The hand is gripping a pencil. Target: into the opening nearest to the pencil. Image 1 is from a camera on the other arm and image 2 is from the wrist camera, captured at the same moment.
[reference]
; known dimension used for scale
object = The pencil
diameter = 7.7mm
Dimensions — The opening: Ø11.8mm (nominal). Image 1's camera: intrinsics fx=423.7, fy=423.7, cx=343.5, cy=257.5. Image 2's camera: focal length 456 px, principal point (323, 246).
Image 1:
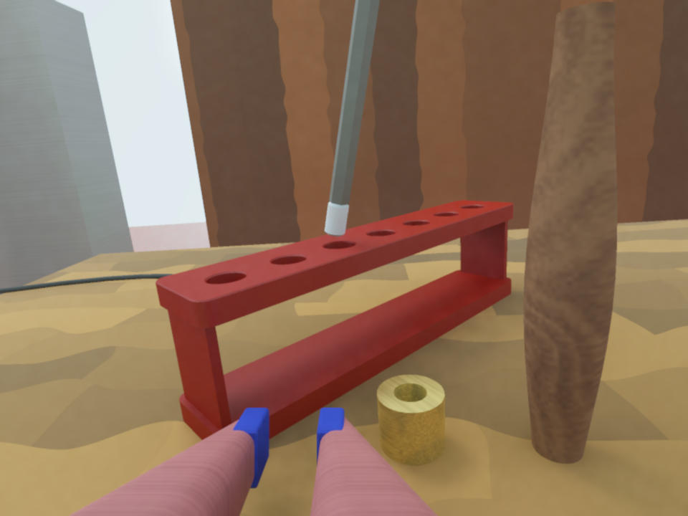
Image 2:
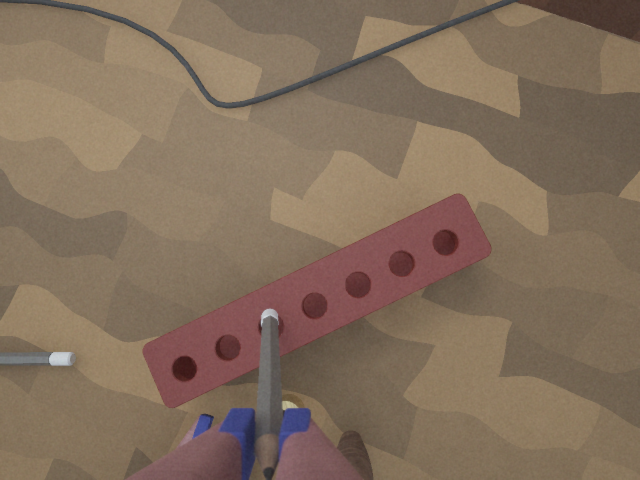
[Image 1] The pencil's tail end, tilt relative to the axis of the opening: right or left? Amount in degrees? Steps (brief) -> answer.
Leading end at (334, 234)
50 mm back along its center line: (354, 93)
If it were straight, that would be at (322, 93)
The difference has a component of 31.0 px right
At about 2.94 px/mm, that's 31.0 / 2.94 = 10.5 mm
Its tail end leans asin(10.5 / 50) = 12° that way, so its leading end points left
Answer: Right, 12°
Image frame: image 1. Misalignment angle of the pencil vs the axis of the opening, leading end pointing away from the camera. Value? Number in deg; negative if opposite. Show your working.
If it were straight, the pencil would be seen about 78° from end-on
It's seen about 70° from end-on
Its tail end leans 78 - 70 = 8° closer to the camera, so its leading end points farther from the camera
Answer: 8
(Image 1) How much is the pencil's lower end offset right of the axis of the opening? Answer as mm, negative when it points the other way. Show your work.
Leading end at (334, 234), opening at (339, 244)
Gap along the axis ≈ 3.1 mm
Pushed straight in, it lands at (335, 242)
Its miss has a component of 3.9 px left
Scale that way ≈ 2.68 px/mm
Offset = 3.9 / 2.68 = 1.5 mm
Answer: -1.5
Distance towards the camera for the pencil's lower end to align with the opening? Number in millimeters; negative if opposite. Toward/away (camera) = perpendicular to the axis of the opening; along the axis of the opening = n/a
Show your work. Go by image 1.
Leading end at (334, 234), opening at (339, 244)
Gap along the axis ≈ 3.1 mm
Pushed straight in, it lands at (335, 242)
Its miss has a component of 3.1 px farther from the camera
Scale that way ≈ 0.6 px/mm
Offset = 3.1 / 0.6 = 5.2 mm
Answer: 5.2
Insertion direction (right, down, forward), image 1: [0.08, 0.96, 0.26]
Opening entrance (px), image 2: (271, 327)
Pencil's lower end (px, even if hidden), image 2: (269, 316)
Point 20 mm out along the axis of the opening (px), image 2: (263, 331)
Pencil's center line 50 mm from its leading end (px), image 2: (269, 352)
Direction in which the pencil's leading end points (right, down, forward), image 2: [-0.11, -0.11, 0.99]
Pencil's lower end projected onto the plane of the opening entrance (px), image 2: (270, 315)
